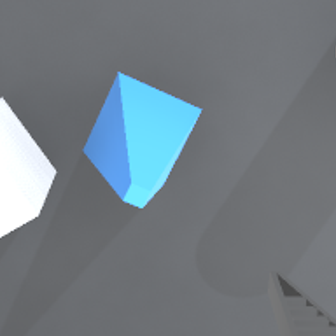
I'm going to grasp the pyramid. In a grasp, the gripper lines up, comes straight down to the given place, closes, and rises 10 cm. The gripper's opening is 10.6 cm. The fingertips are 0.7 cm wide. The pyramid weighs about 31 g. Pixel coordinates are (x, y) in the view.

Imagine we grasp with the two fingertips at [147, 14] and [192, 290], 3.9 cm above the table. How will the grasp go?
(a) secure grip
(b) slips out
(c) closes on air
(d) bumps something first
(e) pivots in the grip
b
